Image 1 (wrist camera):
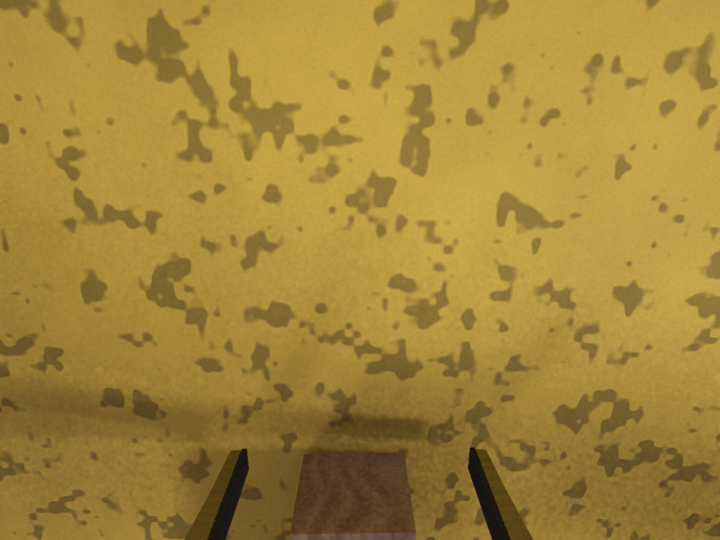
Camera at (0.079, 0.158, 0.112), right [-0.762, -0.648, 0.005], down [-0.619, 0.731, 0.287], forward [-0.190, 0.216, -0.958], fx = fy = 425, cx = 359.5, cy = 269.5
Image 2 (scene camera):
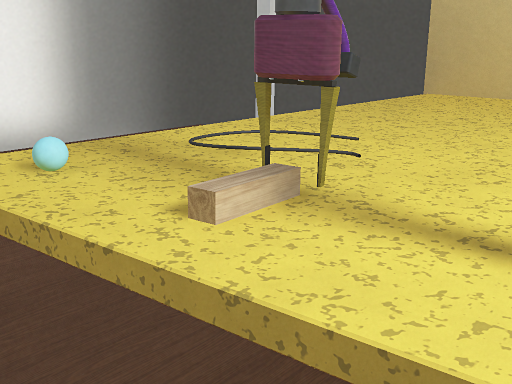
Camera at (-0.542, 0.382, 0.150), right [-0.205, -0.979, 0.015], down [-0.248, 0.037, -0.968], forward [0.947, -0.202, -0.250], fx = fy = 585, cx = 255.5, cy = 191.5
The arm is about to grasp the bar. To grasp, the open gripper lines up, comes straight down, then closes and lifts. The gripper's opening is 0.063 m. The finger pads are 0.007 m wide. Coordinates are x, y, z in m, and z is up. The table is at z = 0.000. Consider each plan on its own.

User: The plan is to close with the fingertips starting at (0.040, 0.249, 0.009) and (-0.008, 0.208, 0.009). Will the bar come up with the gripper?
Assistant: Yes.

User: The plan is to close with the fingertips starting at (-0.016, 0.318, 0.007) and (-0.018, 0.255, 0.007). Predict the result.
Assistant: A finger hits the bar on the way in.
